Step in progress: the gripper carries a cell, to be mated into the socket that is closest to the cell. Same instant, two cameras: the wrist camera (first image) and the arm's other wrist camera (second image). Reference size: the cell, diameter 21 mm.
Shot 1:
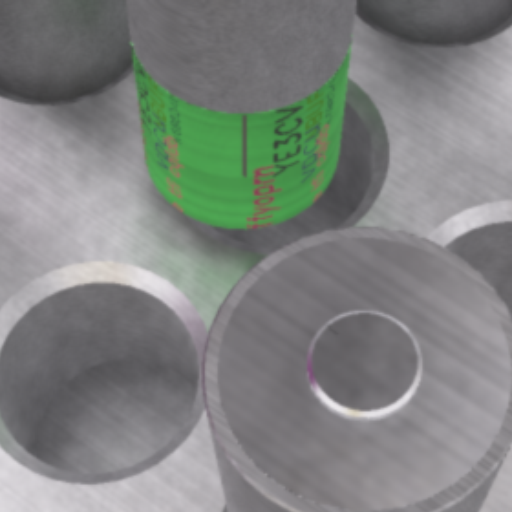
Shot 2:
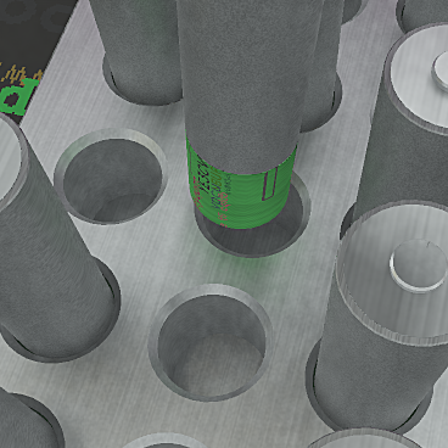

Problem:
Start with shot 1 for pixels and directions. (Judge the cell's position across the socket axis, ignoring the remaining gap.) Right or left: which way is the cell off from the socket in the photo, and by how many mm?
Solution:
Left, 3.7 mm

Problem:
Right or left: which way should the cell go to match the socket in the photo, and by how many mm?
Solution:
Right, 3.7 mm

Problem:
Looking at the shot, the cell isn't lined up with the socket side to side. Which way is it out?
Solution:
Left

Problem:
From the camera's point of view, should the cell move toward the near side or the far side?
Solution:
Toward the far side.

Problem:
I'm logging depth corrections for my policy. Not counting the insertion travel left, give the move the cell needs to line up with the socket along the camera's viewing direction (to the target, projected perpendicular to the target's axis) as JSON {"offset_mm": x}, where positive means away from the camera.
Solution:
{"offset_mm": 1.2}

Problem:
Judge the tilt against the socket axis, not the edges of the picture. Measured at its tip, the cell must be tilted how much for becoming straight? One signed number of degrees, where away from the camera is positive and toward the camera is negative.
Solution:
+4.1°

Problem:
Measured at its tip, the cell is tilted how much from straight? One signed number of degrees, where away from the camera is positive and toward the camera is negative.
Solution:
-4.1°

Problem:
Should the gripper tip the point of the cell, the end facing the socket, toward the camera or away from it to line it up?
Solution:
Away from it

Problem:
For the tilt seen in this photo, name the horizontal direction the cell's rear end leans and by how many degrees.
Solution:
Right, 2.9°

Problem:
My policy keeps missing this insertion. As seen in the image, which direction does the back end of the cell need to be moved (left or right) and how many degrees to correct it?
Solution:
Left, 2.9 degrees
